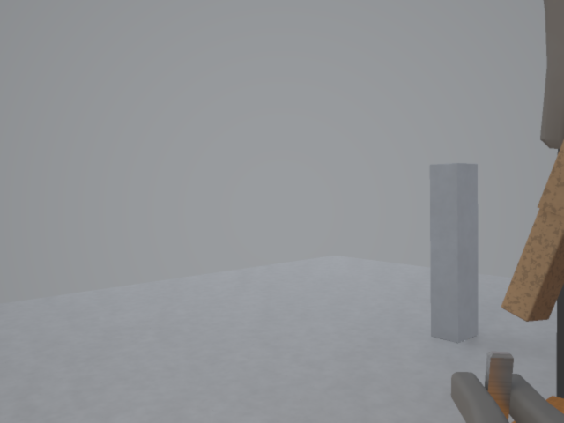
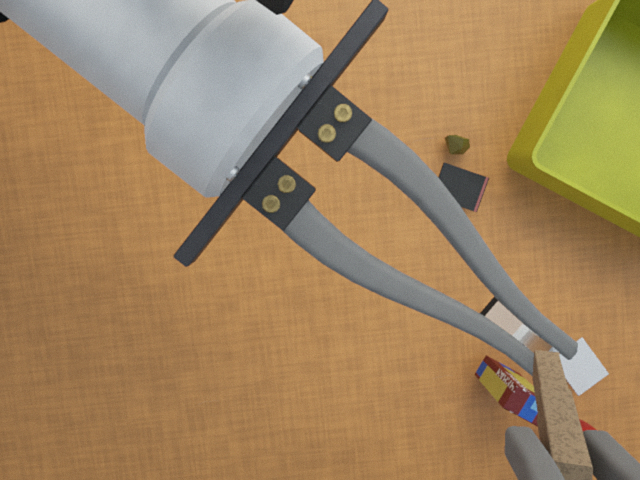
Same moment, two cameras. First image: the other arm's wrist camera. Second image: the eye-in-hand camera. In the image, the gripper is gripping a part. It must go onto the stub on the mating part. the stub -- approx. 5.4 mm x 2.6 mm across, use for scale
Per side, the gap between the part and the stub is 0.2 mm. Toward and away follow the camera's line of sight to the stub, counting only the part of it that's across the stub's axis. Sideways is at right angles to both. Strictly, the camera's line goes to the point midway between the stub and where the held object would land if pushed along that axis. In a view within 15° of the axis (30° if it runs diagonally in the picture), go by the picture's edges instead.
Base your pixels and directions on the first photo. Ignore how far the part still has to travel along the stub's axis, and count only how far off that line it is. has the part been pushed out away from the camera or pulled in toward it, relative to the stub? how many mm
pulled in toward the camera, 2 mm
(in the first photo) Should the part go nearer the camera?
No
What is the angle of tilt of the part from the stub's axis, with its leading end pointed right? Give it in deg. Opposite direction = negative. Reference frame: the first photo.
-15
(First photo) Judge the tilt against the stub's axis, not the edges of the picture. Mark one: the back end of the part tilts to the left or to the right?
right
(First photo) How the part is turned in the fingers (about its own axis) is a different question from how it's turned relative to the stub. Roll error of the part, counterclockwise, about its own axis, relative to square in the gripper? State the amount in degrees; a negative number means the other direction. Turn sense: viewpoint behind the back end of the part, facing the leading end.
1
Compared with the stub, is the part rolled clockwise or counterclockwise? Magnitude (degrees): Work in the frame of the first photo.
Counterclockwise, 38°
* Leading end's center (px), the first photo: (524, 313)
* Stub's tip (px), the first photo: (500, 352)
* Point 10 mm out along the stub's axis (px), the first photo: (503, 314)
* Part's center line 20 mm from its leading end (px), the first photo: (557, 232)
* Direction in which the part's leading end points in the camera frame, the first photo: [-0.25, 0.94, 0.23]
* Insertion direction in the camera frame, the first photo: [0.01, 0.98, 0.20]
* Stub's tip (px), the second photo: (550, 356)
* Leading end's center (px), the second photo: (545, 365)
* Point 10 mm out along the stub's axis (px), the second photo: (560, 364)
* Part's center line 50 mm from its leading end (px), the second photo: (566, 467)
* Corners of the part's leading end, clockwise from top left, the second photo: (534, 349), (558, 351), (556, 381), (532, 379)
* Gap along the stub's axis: 12 mm
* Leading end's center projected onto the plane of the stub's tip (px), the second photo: (534, 356)
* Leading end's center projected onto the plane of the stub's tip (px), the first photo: (520, 360)
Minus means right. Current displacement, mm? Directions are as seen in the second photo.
5 mm
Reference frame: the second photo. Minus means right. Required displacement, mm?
-5 mm
